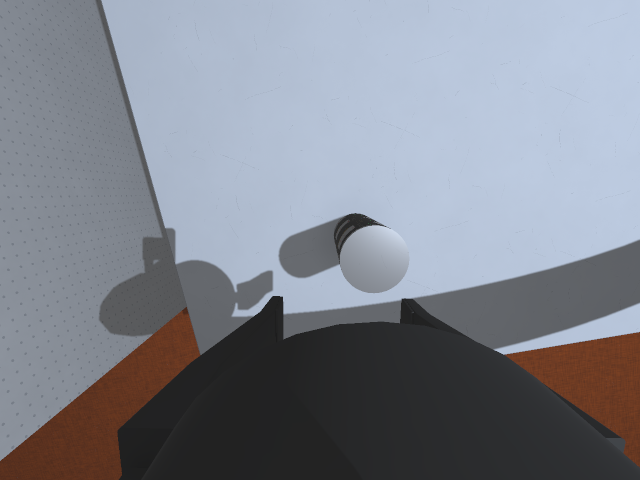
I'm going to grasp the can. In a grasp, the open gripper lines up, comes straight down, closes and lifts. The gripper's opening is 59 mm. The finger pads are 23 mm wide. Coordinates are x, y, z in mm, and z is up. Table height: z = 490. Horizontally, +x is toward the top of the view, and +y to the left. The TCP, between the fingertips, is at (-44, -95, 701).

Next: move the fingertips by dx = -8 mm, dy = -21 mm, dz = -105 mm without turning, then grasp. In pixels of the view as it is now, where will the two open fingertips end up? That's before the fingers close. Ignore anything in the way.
(324, 275) and (392, 276)

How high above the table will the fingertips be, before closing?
106 mm

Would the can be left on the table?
Yes

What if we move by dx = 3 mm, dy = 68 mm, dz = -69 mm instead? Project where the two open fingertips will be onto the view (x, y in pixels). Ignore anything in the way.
(204, 274) and (283, 275)

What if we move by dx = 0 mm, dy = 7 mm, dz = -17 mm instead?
(275, 305) and (379, 306)

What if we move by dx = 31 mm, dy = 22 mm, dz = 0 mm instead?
(238, 258) and (358, 260)

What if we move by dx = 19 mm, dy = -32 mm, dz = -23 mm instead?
(343, 269) and (447, 271)

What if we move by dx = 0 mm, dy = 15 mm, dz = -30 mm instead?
(265, 296) and (362, 298)

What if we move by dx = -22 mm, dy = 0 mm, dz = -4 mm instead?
(285, 354) and (396, 356)

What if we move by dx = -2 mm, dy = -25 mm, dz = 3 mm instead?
(332, 325) and (451, 327)

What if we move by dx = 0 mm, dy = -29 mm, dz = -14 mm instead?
(338, 307) and (445, 309)
